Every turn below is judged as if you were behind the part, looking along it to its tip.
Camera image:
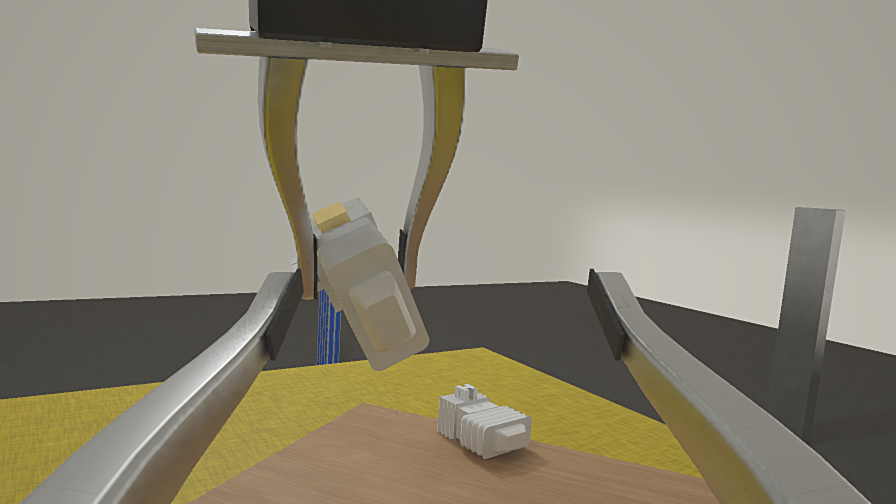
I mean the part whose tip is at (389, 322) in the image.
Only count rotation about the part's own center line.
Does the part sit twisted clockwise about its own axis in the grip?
yes

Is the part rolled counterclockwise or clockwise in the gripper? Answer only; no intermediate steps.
clockwise
